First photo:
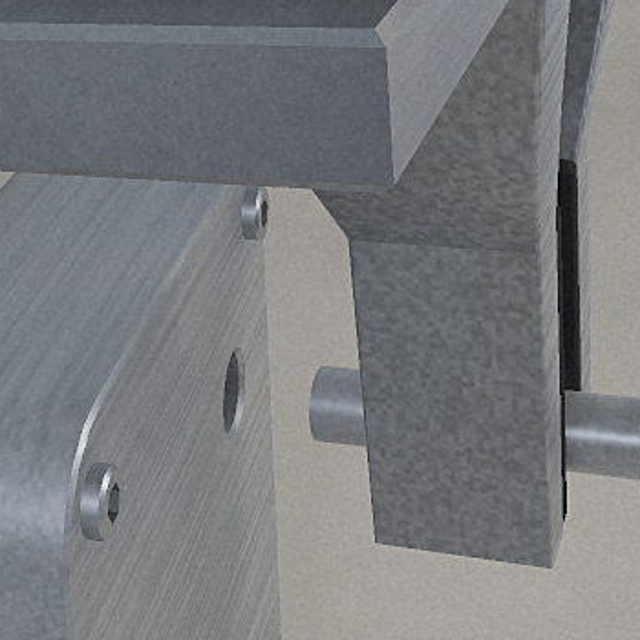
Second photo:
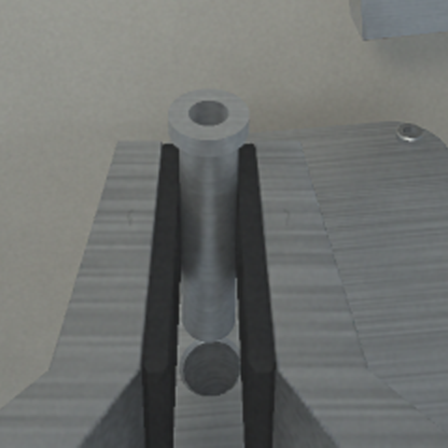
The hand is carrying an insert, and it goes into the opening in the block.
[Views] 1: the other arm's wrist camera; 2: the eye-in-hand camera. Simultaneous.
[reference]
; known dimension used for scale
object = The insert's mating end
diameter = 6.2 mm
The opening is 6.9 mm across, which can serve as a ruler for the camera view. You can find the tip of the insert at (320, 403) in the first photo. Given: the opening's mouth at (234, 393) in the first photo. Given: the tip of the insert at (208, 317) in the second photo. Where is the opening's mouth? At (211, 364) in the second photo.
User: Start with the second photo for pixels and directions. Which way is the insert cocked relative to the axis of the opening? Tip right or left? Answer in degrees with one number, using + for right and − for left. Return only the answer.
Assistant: -5
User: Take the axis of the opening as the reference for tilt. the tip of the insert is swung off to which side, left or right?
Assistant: left
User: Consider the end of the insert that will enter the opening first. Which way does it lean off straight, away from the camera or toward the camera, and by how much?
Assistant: Away from the camera, 3°
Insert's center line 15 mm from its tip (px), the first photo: (502, 423)
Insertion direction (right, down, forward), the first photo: [-0.95, -0.04, 0.32]
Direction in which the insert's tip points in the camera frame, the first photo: [-0.91, -0.03, 0.41]
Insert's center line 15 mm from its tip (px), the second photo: (208, 215)
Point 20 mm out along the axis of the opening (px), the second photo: (196, 228)
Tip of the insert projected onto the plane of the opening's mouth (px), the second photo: (214, 365)
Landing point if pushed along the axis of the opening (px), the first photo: (233, 394)
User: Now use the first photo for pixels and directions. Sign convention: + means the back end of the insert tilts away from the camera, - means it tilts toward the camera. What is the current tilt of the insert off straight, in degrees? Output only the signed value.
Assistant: -6
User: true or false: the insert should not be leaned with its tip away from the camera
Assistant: true
